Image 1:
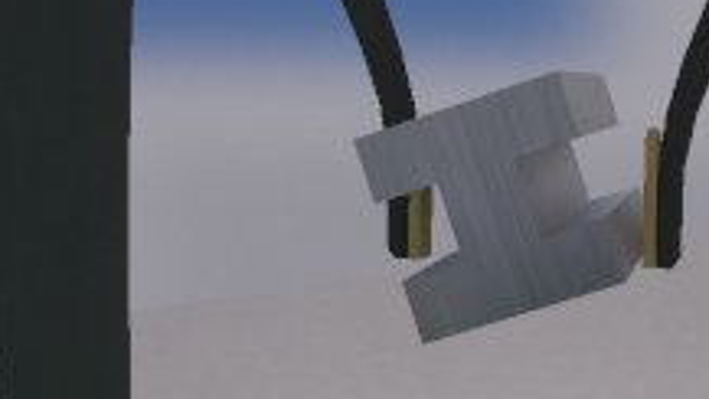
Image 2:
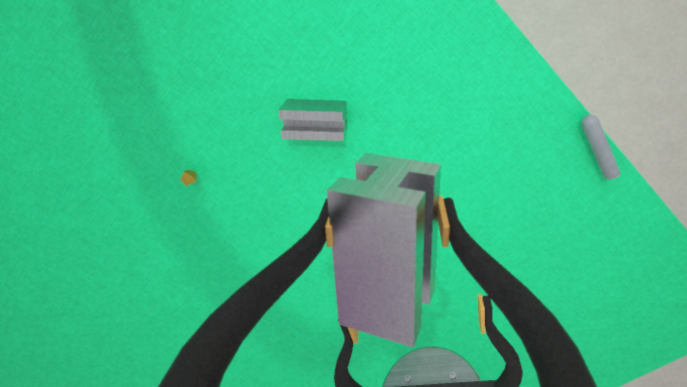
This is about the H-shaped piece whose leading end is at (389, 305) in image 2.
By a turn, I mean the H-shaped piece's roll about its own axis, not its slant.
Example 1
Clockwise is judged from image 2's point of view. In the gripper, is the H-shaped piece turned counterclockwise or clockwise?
clockwise

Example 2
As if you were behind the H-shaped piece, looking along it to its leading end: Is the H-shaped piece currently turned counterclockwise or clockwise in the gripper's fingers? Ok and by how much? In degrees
clockwise, 19.5°

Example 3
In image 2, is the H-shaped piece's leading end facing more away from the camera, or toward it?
away
